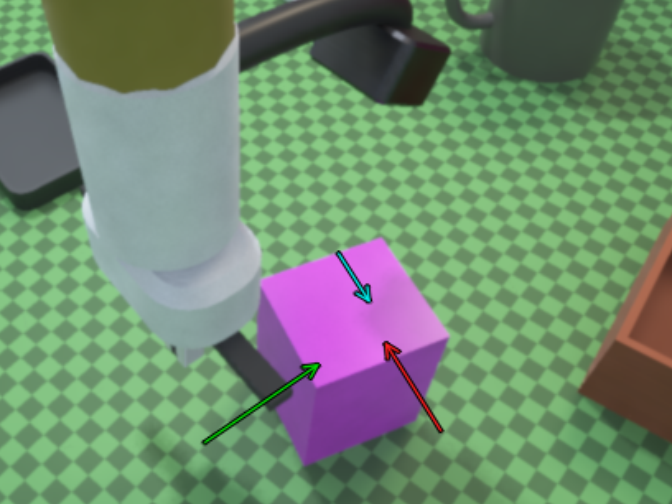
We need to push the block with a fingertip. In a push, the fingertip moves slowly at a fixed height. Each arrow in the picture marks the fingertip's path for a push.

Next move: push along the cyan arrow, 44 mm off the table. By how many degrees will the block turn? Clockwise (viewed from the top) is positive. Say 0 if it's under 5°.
27
